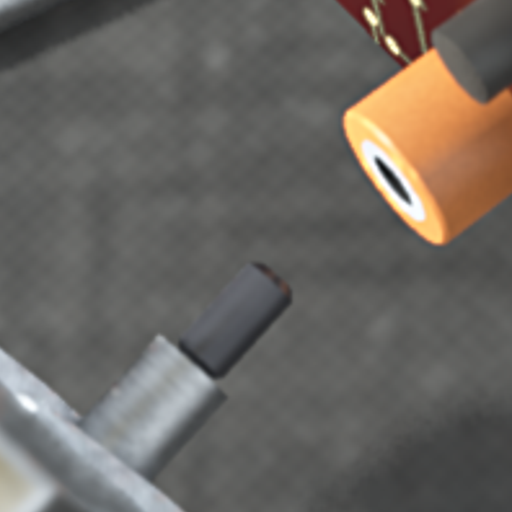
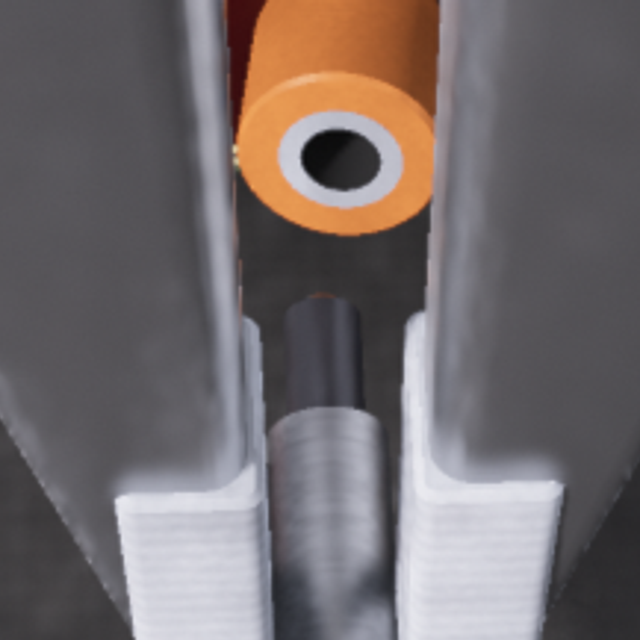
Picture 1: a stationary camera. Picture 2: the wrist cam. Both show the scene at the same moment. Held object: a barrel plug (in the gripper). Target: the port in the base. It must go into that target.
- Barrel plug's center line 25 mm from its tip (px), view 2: [334, 618]
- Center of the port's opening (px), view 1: [393, 180]
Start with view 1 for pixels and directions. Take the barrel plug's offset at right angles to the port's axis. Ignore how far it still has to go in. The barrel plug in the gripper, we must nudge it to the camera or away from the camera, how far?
To the camera, 1.1 mm.
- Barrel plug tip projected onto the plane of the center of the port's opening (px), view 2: [340, 172]
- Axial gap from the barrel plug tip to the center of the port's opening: 14.0 mm
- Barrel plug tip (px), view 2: [321, 310]
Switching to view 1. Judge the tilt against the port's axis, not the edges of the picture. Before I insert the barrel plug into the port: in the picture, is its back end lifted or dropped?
Dropped
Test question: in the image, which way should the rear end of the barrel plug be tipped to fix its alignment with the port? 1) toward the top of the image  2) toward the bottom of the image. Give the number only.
1
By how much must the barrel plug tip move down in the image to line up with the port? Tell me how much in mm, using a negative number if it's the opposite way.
-0.5
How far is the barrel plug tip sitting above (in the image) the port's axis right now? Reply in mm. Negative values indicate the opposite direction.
-0.5
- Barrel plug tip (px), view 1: [276, 276]
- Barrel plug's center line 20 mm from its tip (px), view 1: [125, 440]
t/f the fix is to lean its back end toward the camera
true
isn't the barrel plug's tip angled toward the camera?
yes
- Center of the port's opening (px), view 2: [340, 159]
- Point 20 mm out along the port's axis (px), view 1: [221, 310]
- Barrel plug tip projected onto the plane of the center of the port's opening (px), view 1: [394, 186]
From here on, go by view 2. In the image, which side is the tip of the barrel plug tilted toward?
Left
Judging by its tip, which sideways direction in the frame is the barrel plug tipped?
Left
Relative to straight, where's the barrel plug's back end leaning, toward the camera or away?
It's leaning away from the camera.
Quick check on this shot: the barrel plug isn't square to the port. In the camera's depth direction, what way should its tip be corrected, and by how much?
Away from the camera, 7.7°
